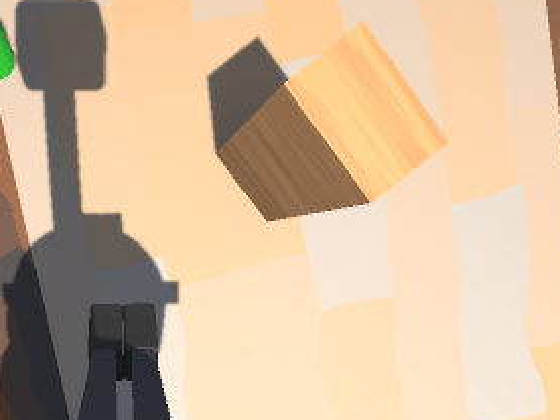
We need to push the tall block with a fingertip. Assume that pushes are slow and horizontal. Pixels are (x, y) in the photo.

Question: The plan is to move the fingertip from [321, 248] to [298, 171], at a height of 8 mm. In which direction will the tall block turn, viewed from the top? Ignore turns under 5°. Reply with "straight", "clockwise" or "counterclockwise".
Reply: counterclockwise

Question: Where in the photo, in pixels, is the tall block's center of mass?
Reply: [301, 149]
